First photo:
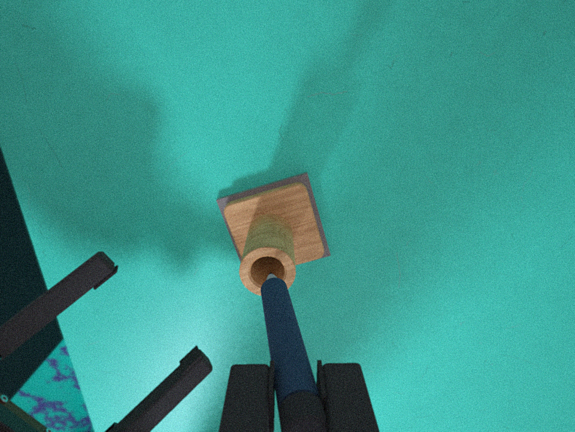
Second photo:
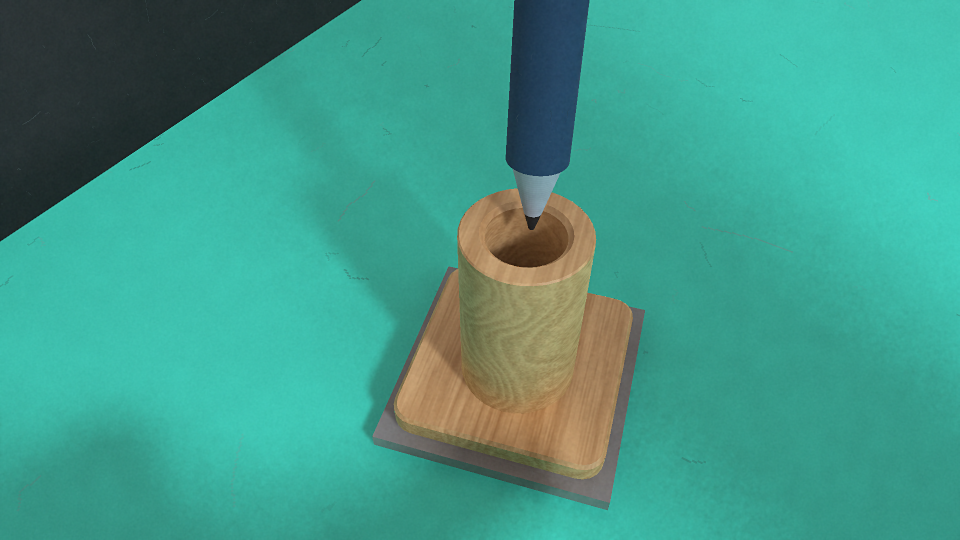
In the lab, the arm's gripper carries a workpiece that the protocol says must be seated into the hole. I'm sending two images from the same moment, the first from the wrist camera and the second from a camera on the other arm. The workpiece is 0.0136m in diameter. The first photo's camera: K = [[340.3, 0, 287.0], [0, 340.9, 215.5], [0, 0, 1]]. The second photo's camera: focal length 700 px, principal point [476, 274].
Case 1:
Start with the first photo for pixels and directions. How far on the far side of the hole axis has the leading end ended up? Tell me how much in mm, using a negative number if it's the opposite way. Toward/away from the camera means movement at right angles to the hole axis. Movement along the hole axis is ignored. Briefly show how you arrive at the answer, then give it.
The first photo: leading end at [270, 273], hole at [267, 272]
The second photo: leading end at [531, 228], hole at [526, 232]
Let g be the gap along the axis, d the offset away from the first photo's camera, and s the offset to the right in the first photo
s ≈ 1.6 mm
In the first photo it looks 0.3 mm out along the axis: 0.5 g + 0.86 d - 0.01 s = 0.3
In the second photo it looks 1.1 mm out along the axis: 0.71 g - 0.38 d + 0.59 s = 1.1
Solving: g = 0.3 mm, d = 0.2 mm
=> 0.2

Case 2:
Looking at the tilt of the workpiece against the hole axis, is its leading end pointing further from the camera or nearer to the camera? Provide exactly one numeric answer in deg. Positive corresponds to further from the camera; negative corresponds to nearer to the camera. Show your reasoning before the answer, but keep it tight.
If it were straight, the workpiece would be seen about 30° from end-on
It's seen about 27° from end-on
Its back end leans 30 - 27 = 3° nearer to the camera, so its leading end points further from the camera
=> 3

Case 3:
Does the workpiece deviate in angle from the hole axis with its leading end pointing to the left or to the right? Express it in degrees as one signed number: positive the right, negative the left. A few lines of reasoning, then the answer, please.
Leading end at [270, 273]
50 mm back along its center line: [282, 327]
If it were straight, that would be at [266, 334]
The difference has a component of 15.2 px to the right
At about 2.38 px/mm, that's 15.2 / 2.38 = 6.4 mm
Its back end leans asin(6.4 / 50) = 7° that way, so its leading end points to the left
=> -7
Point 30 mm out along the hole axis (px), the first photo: [265, 304]
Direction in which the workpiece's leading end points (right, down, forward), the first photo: [-0.15, -0.30, 0.94]
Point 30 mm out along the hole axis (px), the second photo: [534, 123]
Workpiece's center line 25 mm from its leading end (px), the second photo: [540, 129]
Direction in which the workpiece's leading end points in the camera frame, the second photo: [-0.02, 0.77, 0.64]
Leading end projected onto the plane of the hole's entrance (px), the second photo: [531, 229]
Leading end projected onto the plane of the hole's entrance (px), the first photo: [270, 273]
